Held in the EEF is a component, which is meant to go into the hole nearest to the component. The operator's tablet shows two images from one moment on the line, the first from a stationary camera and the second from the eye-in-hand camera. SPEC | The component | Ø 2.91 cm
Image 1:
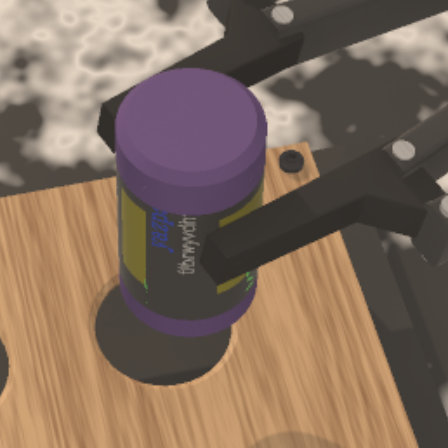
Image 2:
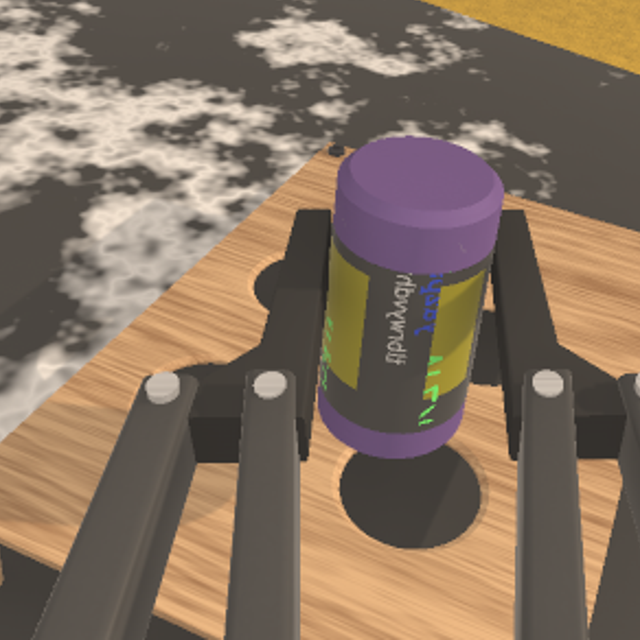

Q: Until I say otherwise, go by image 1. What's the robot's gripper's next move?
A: Shift the component 5.2 mm left and 4.4 mm away from the camera. Then push it straight in.
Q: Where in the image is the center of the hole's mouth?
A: x=163, y=323
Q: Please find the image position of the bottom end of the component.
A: x=187, y=283
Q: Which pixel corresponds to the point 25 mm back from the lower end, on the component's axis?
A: x=189, y=213
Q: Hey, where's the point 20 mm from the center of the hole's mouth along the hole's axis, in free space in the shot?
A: x=163, y=273
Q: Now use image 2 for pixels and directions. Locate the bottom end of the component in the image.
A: x=389, y=408
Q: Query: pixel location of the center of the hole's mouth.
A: x=411, y=483
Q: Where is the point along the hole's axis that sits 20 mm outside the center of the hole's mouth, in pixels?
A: x=421, y=415
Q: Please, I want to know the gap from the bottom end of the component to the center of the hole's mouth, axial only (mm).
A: 22.9
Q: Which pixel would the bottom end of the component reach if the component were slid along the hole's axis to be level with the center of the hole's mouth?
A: x=379, y=488
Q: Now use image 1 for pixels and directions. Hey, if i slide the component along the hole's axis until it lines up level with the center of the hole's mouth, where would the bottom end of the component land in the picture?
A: x=186, y=341
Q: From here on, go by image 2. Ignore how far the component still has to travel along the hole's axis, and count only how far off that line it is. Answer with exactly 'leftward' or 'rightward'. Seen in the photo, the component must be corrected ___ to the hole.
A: rightward
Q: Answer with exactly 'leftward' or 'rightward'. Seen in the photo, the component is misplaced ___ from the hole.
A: leftward
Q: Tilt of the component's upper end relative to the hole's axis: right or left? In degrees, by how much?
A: 0°
